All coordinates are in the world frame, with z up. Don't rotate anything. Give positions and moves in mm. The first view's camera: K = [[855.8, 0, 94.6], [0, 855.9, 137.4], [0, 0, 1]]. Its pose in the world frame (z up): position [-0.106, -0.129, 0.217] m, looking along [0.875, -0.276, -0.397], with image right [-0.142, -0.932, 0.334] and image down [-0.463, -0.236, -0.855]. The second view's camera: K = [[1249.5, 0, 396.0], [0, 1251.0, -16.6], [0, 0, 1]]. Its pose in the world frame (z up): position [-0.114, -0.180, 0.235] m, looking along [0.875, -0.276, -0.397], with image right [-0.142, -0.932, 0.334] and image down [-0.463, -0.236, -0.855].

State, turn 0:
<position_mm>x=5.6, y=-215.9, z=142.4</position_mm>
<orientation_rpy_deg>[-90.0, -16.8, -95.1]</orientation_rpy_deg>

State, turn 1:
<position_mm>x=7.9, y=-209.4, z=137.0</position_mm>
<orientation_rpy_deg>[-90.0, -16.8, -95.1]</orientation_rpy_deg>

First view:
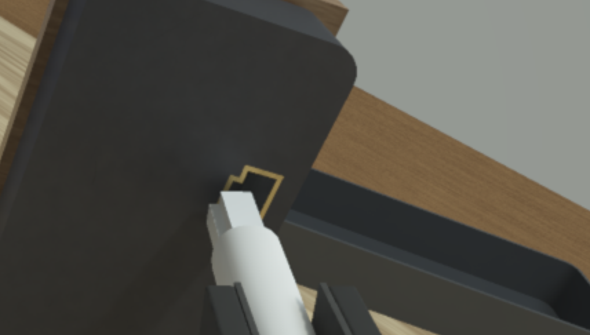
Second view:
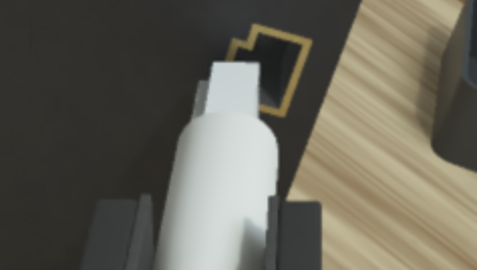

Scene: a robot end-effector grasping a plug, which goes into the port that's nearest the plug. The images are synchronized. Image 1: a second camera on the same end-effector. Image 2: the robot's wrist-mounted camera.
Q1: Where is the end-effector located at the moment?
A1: x=7.9, y=-209.4, z=137.0
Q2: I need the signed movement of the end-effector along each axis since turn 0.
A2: x=2.3, y=6.5, z=-5.4
